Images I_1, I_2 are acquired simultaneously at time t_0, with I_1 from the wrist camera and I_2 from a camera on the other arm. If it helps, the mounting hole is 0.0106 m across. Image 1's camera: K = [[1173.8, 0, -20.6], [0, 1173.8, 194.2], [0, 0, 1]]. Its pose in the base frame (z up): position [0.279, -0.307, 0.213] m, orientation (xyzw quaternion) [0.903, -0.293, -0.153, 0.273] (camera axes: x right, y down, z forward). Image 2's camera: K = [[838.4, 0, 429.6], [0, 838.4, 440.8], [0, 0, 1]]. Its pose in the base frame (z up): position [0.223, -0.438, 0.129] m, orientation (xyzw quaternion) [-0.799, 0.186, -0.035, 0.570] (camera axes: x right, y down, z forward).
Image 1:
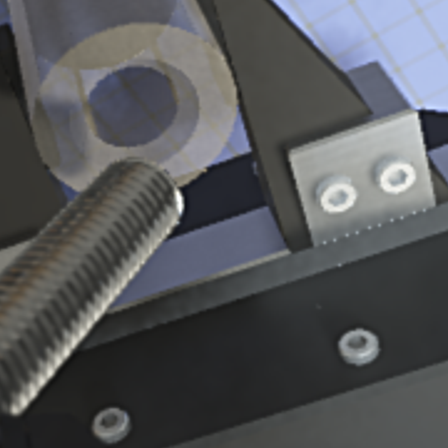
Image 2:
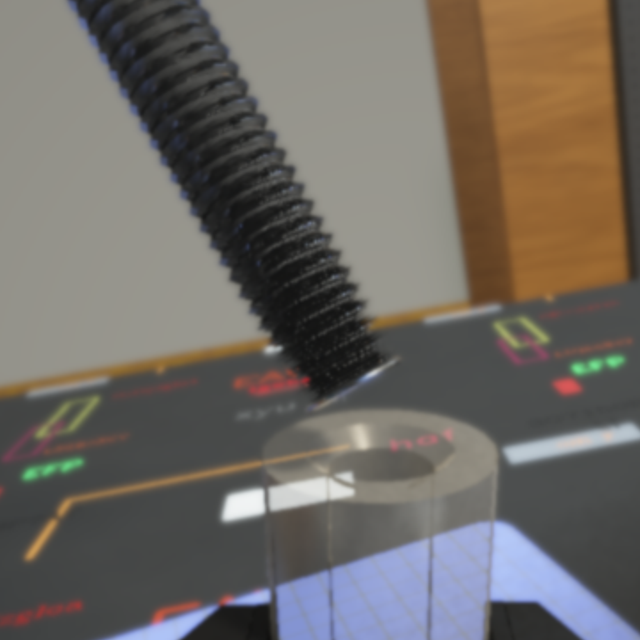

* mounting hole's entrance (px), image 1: (134, 116)
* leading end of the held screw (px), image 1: (141, 196)
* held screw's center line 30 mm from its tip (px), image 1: (7, 343)
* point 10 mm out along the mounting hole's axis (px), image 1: (151, 165)
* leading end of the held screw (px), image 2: (355, 388)
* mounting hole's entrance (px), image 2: (380, 450)
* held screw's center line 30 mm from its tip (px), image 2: (178, 77)
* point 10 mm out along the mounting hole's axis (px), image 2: (380, 350)
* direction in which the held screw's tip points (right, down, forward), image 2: [0.49, 0.87, 0.10]
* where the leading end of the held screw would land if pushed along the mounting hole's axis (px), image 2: (356, 470)
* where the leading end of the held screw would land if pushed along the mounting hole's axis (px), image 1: (128, 156)
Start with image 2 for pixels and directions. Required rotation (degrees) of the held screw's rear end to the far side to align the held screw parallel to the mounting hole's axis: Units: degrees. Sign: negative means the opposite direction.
-18
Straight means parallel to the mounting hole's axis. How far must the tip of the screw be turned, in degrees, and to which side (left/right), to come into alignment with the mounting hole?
29 degrees, left
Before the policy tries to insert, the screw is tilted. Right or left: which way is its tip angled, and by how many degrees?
Right, 29 degrees
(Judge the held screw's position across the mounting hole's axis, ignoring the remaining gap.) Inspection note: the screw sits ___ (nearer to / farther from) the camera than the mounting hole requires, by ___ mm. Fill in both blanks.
Nearer to, 4.8 mm
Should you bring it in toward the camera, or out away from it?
Out away from it
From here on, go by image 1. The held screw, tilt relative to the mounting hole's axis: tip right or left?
right
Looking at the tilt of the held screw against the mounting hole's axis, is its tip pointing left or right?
right
